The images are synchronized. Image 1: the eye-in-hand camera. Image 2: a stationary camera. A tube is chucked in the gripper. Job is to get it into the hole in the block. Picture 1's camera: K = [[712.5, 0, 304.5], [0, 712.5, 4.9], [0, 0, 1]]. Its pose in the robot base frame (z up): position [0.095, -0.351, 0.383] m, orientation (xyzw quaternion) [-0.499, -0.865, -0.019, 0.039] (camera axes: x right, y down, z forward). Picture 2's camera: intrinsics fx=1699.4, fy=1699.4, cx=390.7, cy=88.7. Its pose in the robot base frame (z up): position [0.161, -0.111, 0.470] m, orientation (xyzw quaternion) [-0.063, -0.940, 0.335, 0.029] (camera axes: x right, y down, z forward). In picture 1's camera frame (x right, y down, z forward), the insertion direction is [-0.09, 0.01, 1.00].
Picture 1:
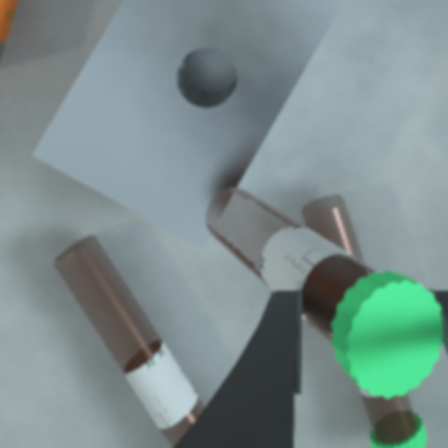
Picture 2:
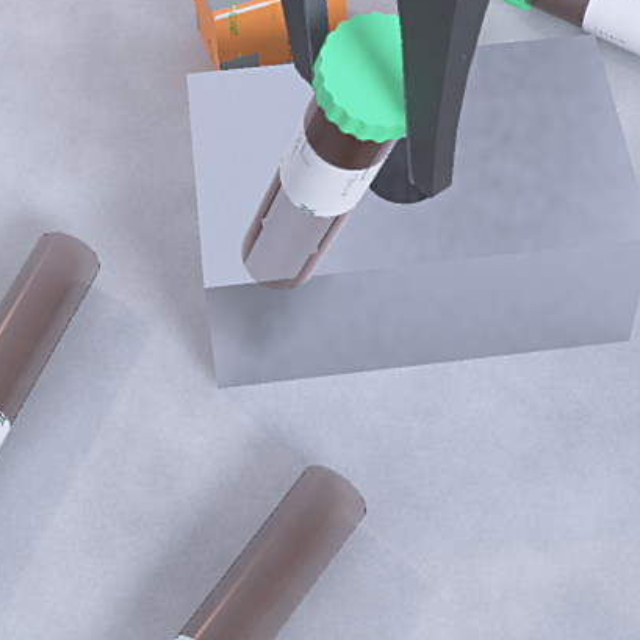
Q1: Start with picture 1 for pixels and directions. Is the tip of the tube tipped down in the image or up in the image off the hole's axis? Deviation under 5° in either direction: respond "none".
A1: none
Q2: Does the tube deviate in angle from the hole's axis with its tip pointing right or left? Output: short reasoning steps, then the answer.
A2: Tip at [230, 214]
50 mm back along its center line: [294, 261]
If it were straight, that would be at [227, 272]
The difference has a component of 67.3 px right
At about 4.04 px/mm, that's 67.3 / 4.04 = 16.7 mm
Its tail end leans asin(16.7 / 50) = 20° that way, so its tip points left
Final answer: left
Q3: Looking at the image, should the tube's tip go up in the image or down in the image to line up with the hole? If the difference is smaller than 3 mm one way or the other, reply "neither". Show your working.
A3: Tip at [230, 214], hole at [206, 77]
Gap along the axis ≈ 11.9 mm
Pushed straight in, it lands at [231, 204]
Its miss has a component of 126.7 px down in the image
Scale that way ≈ 3.02 px/mm
Offset = 126.7 / 3.02 = 42.0 mm
Final answer: up
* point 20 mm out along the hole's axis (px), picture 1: [203, 84]
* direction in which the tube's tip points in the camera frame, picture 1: [-0.41, 0.03, 0.91]
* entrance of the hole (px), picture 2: [404, 169]
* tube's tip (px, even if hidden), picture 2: [279, 254]
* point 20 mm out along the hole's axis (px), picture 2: [405, 117]
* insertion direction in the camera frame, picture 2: [-0.01, 0.63, 0.77]
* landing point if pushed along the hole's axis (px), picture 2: [281, 283]
